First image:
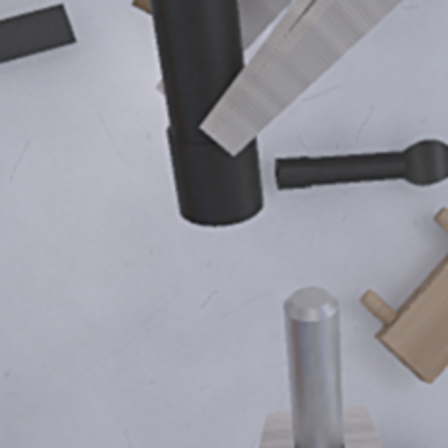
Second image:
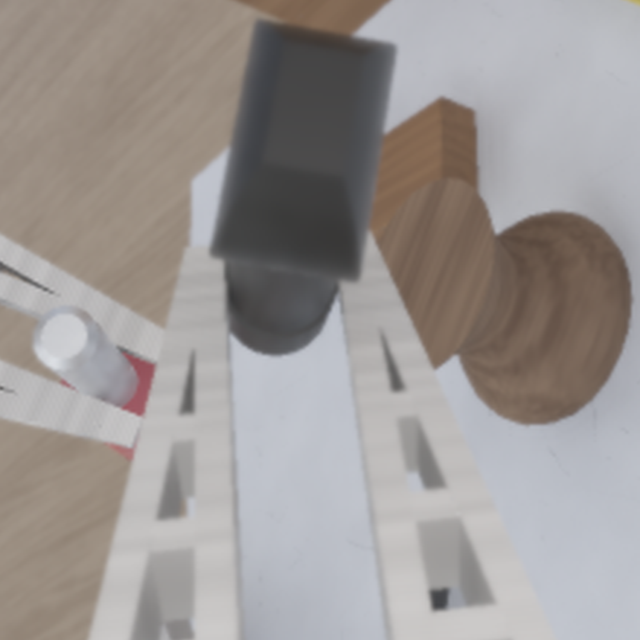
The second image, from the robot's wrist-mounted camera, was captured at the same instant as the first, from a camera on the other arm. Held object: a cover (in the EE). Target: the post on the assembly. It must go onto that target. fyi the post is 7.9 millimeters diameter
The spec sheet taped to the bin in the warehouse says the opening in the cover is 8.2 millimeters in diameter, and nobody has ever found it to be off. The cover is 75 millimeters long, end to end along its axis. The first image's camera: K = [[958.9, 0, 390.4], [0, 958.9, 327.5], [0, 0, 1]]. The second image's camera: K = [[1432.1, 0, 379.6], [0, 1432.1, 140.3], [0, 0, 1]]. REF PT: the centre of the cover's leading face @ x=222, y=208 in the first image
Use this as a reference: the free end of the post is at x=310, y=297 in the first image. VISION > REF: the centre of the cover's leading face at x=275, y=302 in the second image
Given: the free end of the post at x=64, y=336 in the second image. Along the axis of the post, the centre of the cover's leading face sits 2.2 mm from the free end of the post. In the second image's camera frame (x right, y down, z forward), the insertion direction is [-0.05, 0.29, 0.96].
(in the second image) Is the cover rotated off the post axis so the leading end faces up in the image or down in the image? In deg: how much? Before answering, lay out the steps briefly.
Leading end at x=275, y=302
50 mm back along its center line: x=296, y=197
If it were straight, that would be at x=262, y=196
The difference has a component of 0.0 px down in the image
At about 11.08 px/mm, that's 0.0 / 11.08 = 0.0 mm
Its back end leans asin(0.0 / 50) = 0° that way
Answer: 0 degrees

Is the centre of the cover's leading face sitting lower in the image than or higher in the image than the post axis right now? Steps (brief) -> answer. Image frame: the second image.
Leading end at x=275, y=302, post at x=64, y=336
Gap along the axis ≈ 2.2 mm
Pushed straight on, it lands at x=276, y=305
Its miss has a component of 32.4 px up in the image
Scale that way ≈ 8.19 px/mm
Offset = 32.4 / 8.19 = 4.0 mm
Answer: higher

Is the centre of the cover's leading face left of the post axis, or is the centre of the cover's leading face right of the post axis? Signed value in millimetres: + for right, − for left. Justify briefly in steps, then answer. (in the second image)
Leading end at x=275, y=302, post at x=64, y=336
Gap along the axis ≈ 2.2 mm
Pushed straight on, it lands at x=276, y=305
Its miss has a component of 210.7 px right
Scale that way ≈ 8.29 px/mm
Offset = 210.7 / 8.29 = 25.4 mm
Answer: 25.4

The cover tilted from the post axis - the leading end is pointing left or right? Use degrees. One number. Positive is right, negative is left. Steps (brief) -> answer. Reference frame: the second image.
Leading end at x=275, y=302
50 mm back along its center line: x=296, y=197
If it were straight, that would be at x=262, y=196
The difference has a component of 33.6 px right
At about 11.47 px/mm, that's 33.6 / 11.47 = 2.9 mm
Its back end leans asin(2.9 / 50) = 3° that way, so its leading end points left
Answer: -3
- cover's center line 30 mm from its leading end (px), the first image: x=195, y=13
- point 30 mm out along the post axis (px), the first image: x=299, y=94
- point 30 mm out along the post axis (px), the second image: x=15, y=287
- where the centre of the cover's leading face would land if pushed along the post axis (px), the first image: x=223, y=220
